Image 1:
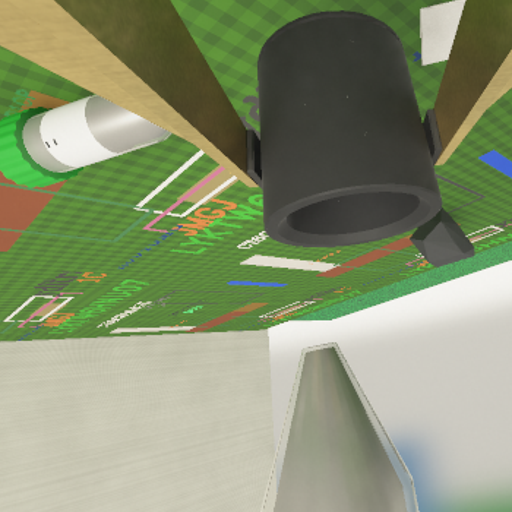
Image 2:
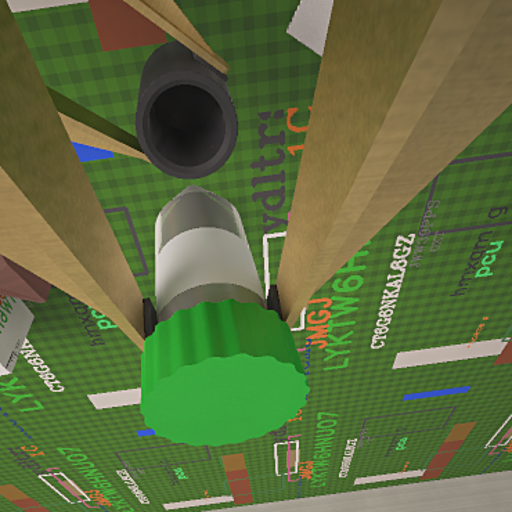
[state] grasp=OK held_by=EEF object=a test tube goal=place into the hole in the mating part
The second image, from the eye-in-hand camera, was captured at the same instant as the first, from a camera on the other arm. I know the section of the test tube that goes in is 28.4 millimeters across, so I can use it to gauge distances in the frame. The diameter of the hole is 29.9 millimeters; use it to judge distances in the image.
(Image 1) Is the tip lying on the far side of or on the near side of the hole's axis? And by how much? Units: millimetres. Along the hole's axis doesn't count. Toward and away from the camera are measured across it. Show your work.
Image 1: tip at (319, 345), hole at (355, 222)
Image 2: tip at (193, 194), hole at (187, 130)
Let g be the gap along the axis, d the offset away from image 1's camera, and s the offset to the right in image 1
s ≈ -10.8 mm
In image 1 it looks 24.3 mm out along the axis: 0.95 g + 0.3 d + 0.02 s = 24.3
In image 2 it looks -0.2 mm across the axis (right is positive): 0.78 d + 0.62 s = -0.2
Solving: g = 23.2 mm, d = 8.3 mm
So: 8.3 mm to the far side
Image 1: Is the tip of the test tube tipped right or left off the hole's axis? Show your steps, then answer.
Tip at (319, 345)
20 mm back along its center line: (333, 459)
If it were straight, that would be at (330, 460)
The difference has a component of 3.3 px right
At about 5.34 px/mm, that's 3.3 / 5.34 = 0.6 mm
Its rear end leans asin(0.6 / 20) = 2° that way, so its tip points left
So: left
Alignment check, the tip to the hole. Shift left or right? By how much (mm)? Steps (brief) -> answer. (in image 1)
Tip at (319, 345), hole at (355, 222)
Gap along the axis ≈ 23.1 mm
Pushed straight in, it lands at (309, 239)
Its miss has a component of 47.3 px left
Scale that way ≈ 4.38 px/mm
Offset = 47.3 / 4.38 = 10.8 mm
So: 10.8 mm right
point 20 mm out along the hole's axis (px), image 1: (369, 317)
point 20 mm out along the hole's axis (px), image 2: (189, 153)
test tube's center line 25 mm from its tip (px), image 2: (199, 231)
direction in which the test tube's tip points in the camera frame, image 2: [-0.15, -0.74, 0.66]
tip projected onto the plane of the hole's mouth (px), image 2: (190, 165)
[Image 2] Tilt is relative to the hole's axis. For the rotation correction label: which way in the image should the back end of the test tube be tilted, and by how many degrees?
Left, 2°
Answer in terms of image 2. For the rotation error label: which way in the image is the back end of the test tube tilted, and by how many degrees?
Right, 2°
